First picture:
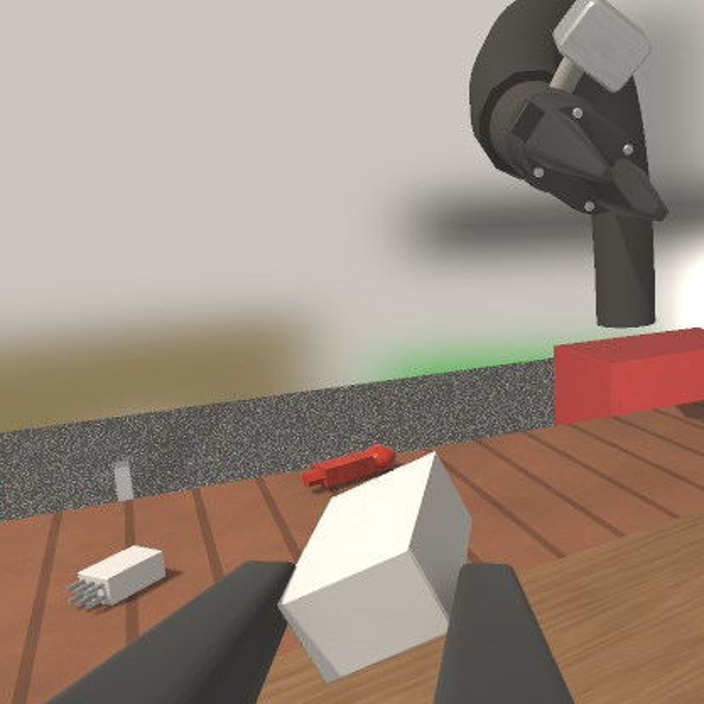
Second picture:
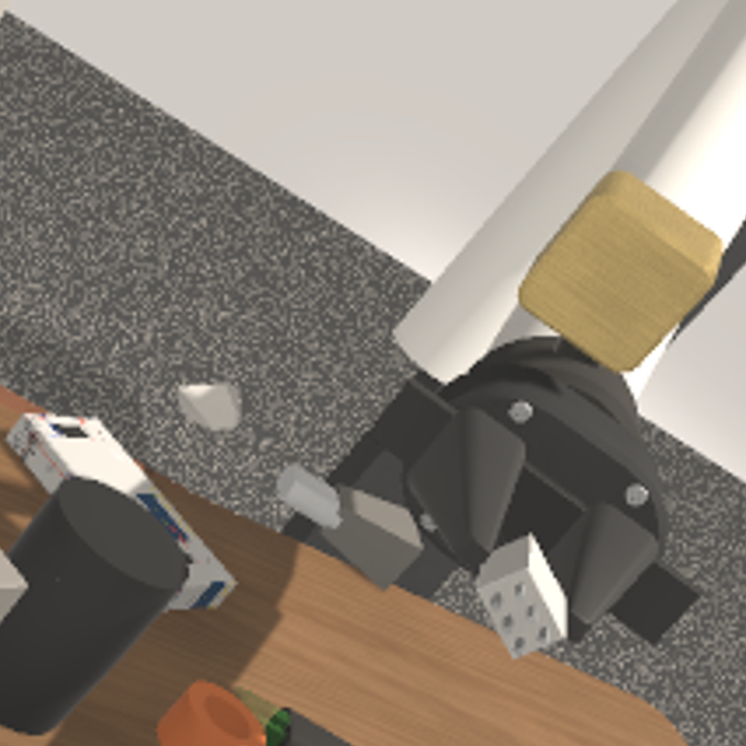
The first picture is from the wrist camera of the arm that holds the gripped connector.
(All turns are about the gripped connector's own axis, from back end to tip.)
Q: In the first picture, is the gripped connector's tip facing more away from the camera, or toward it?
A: away
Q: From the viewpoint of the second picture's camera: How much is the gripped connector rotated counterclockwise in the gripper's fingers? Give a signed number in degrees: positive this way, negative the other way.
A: -26
